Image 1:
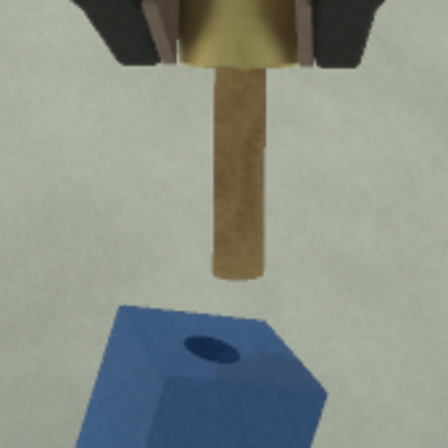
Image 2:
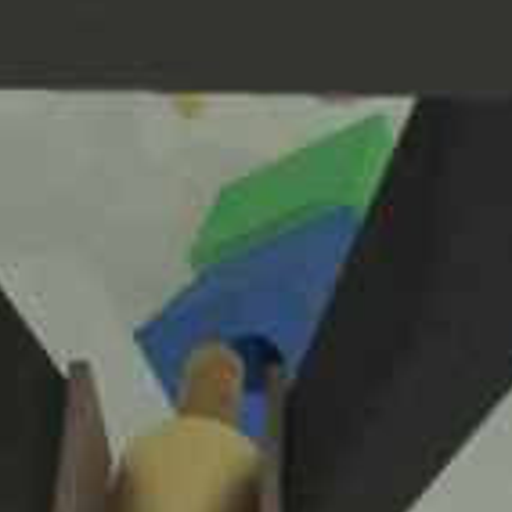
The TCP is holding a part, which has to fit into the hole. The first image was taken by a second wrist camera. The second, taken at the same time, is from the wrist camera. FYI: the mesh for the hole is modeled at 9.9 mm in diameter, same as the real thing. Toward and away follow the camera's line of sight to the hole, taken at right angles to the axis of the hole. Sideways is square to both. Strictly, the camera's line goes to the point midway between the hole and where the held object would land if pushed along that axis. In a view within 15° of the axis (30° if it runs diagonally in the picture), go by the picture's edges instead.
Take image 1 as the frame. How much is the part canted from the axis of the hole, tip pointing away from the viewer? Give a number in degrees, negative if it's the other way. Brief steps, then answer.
If it were straight, the part would be seen about 72° from end-on
It's seen about 74° from end-on
Its tail end leans 74 - 72 = 2° away from the viewer, so its tip points toward the viewer
Answer: -2

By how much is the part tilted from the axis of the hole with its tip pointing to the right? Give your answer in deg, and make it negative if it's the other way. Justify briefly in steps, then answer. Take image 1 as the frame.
Tip at (238, 273)
30 mm back along its center line: (240, 87)
If it were straight, that would be at (294, 96)
The difference has a component of 54.5 px to the left
At about 6.3 px/mm, that's 54.5 / 6.3 = 8.7 mm
Its tail end leans asin(8.7 / 30) = 17° that way, so its tip points to the right
Answer: 17

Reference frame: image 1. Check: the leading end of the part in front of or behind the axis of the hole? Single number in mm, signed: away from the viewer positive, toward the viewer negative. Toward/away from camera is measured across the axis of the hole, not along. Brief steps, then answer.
Image 1: tip at (238, 273), hole at (212, 349)
Image 2: tip at (215, 371), hole at (255, 364)
Let g be the gap along the axis, d the offset away from image 1's camera, and s the offset to the right in image 1
s ≈ 0.3 mm
In image 1 it looks 12.3 mm out along the axis: 0.93 g + 0.37 d = 12.3
In image 2 it looks -3.5 mm across the axis (right is positive): 0.64 d - 0.77 s = -3.5
Solving: g = 15.3 mm, d = -5.1 mm
Answer: -5.1

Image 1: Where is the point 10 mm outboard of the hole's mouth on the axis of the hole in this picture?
(229, 293)

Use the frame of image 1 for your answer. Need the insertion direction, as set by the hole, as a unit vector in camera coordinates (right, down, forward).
[-0.30, 0.95, 0.07]

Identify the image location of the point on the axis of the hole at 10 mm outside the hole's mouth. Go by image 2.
(231, 390)

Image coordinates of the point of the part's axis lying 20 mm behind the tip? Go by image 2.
(203, 435)

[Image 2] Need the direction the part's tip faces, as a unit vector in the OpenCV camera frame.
[0.00, -0.55, 0.84]

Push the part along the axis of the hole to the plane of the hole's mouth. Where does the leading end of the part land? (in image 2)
(252, 332)

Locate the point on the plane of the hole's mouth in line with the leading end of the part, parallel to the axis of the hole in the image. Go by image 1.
(210, 361)

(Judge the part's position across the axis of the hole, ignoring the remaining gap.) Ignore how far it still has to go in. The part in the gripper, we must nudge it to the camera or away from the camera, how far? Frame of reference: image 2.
Away from the camera, 3.7 mm.

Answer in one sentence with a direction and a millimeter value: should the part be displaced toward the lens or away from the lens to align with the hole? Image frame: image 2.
It should be displaced 3.7 mm away from the lens.

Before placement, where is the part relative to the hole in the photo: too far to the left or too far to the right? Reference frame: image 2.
It's too far to the left.

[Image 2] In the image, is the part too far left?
Yes
